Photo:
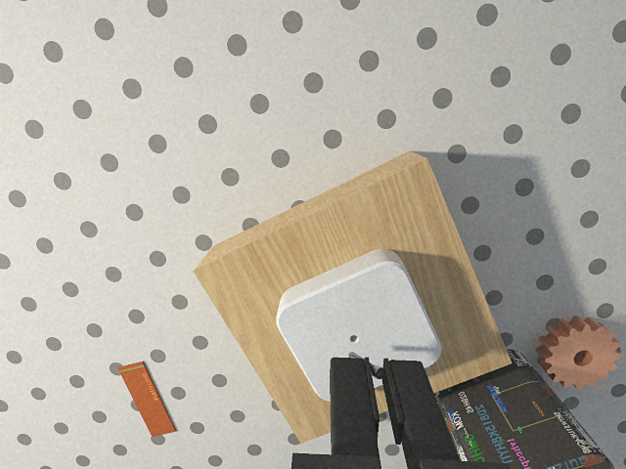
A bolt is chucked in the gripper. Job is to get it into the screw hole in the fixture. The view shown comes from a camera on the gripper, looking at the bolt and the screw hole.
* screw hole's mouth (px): [354, 339]
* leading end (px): [351, 354]
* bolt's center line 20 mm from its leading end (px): [376, 371]
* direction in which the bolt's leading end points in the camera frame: [-0.40, -0.04, 0.91]
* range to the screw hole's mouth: 18.7 cm
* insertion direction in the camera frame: [0.03, -0.29, 0.96]
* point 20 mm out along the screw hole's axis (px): [357, 365]
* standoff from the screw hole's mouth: 11.0 mm
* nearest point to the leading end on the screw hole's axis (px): [356, 353]
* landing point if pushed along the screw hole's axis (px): [349, 340]
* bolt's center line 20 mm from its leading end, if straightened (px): [354, 385]
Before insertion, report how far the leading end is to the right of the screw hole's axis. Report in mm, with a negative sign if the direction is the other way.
-2.1
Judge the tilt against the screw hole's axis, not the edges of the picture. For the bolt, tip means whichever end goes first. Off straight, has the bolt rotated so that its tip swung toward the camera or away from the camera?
Away from the camera
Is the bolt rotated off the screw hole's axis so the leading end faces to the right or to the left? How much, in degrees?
left, 27°
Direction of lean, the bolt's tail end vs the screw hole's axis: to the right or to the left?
right
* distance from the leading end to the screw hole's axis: 2.2 mm
